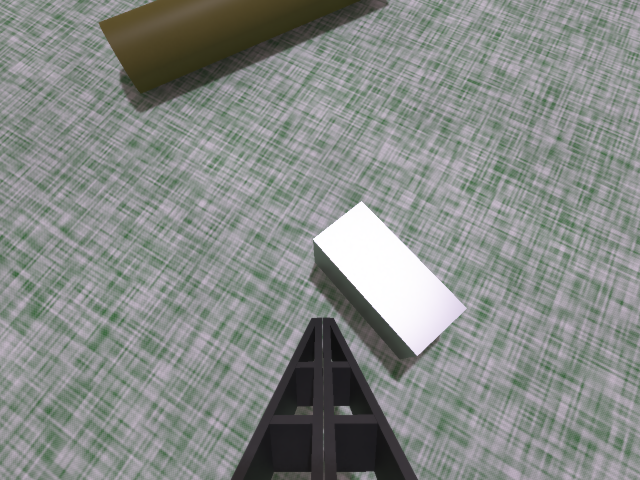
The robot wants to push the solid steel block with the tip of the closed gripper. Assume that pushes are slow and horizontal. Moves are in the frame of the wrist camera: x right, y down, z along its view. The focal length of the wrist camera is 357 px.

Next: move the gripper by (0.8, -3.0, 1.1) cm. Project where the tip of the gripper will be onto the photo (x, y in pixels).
(342, 246)

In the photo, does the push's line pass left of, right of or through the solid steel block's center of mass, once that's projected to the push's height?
Left of it

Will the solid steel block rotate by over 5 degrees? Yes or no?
Yes

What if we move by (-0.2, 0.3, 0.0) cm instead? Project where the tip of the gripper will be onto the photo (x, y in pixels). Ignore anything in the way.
(317, 340)

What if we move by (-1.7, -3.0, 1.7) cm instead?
(281, 247)

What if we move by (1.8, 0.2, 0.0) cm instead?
(374, 337)
